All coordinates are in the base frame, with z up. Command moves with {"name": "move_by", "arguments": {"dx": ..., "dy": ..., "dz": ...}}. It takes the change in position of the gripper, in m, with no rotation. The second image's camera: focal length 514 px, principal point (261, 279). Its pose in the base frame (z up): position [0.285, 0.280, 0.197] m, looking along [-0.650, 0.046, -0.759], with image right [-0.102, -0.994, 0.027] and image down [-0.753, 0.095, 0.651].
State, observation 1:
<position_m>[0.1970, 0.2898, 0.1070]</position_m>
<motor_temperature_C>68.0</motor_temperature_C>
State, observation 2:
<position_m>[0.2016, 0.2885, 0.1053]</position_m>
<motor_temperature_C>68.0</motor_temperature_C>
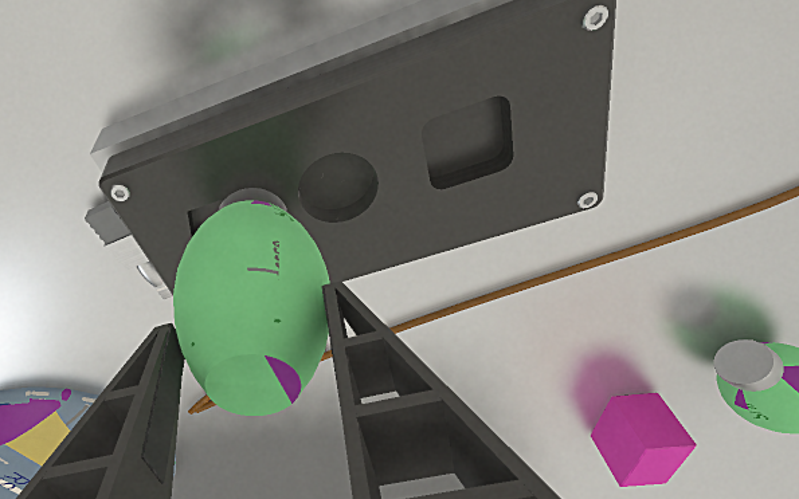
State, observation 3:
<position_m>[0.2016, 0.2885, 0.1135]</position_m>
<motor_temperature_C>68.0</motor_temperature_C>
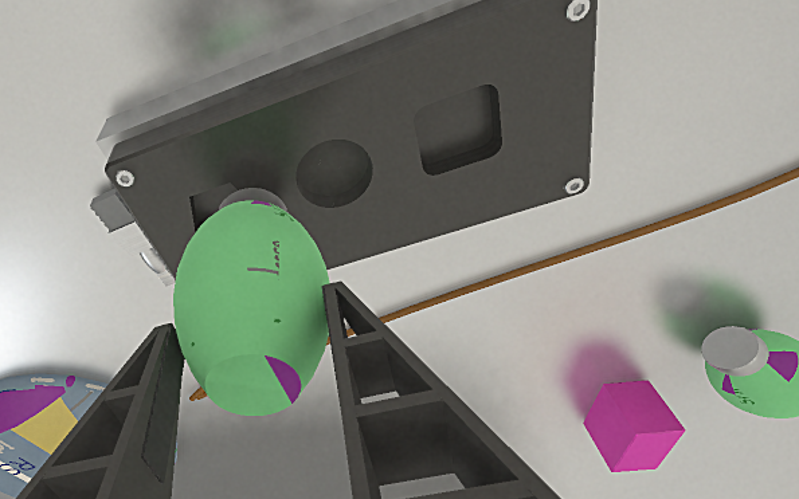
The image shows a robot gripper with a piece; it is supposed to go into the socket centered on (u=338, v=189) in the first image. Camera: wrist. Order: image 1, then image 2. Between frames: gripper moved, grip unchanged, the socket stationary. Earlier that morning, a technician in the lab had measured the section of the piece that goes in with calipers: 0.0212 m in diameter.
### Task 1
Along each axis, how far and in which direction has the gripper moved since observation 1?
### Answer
[0.0046, -0.0013, 0.0065]
